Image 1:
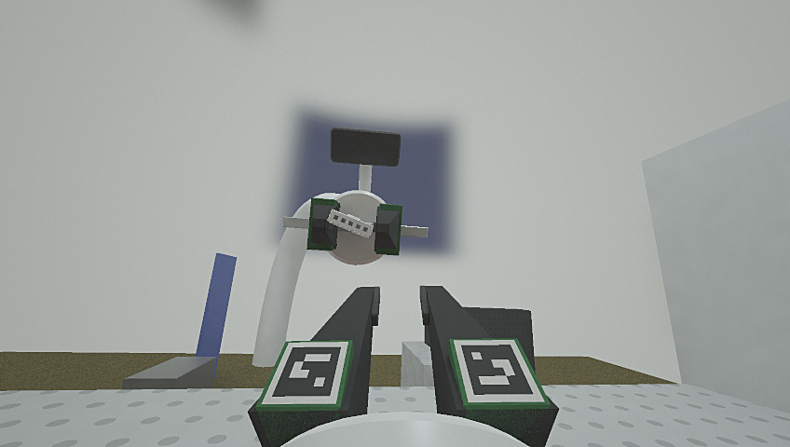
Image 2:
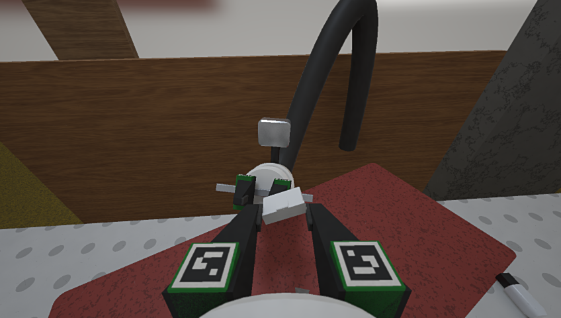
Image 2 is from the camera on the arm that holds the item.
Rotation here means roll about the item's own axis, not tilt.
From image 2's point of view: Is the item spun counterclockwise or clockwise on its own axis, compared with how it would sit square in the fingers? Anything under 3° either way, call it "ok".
Counterclockwise
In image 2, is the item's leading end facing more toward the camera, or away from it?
Away
